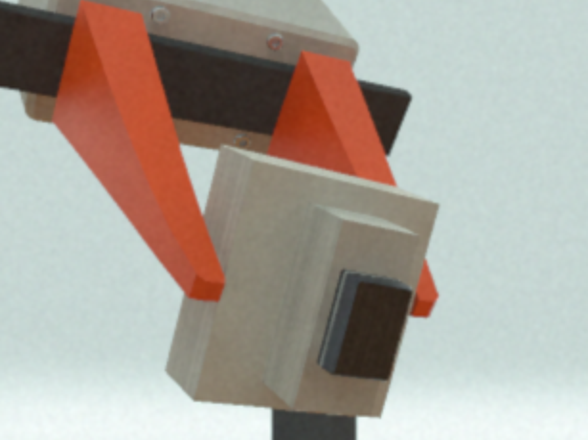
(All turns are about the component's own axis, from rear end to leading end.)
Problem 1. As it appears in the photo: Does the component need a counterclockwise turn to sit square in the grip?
Yes
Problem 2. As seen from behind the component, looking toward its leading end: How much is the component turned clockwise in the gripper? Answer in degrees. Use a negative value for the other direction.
-4
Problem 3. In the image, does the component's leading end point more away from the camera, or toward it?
Toward
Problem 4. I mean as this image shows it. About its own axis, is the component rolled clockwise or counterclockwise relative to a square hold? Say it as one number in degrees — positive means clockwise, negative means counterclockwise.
4
